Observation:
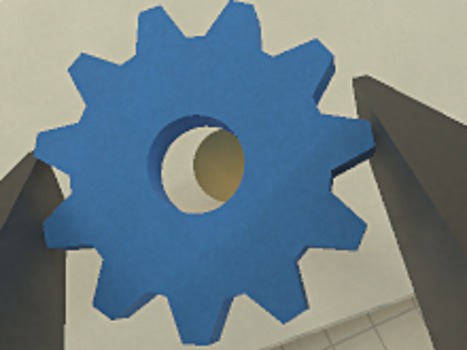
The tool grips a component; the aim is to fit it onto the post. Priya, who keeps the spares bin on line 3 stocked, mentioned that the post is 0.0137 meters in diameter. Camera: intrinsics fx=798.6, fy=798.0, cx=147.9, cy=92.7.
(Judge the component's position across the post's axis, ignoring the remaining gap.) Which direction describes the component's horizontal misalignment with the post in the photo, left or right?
Left
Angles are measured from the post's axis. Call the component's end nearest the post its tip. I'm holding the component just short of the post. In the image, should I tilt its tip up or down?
Up
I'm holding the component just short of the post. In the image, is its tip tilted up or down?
Down
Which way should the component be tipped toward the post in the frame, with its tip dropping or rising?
rising
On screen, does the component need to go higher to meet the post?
Yes
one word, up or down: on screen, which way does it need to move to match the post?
up
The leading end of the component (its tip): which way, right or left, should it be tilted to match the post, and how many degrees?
Left, 4.4°
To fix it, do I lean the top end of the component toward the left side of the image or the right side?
Right side
